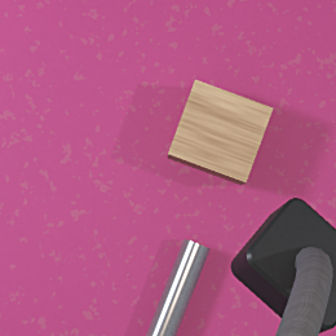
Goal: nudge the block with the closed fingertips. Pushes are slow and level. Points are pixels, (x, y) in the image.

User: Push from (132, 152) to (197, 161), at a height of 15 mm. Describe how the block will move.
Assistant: It slides, and turns counterclockwise by about 25° (seen from above).

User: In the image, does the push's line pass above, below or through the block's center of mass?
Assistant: Below it
